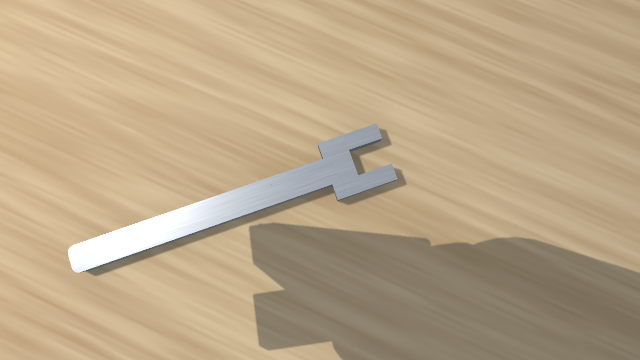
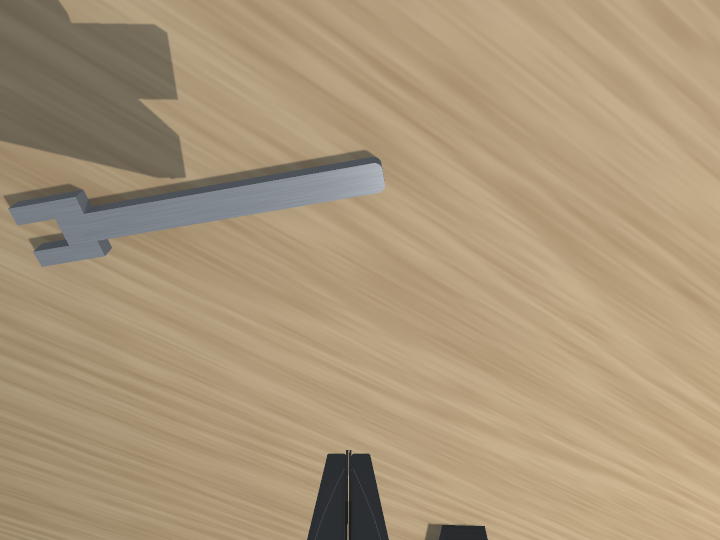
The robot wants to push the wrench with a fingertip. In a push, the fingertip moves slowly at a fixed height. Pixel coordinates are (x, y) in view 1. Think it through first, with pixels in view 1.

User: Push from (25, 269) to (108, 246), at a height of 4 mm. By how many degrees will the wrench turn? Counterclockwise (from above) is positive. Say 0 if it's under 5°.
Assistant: Center of mass: (246, 200)
Looking along the push, its line passes 4 mm right of the center of mass.
That leaves almost no lever to turn it.
Answer: 0
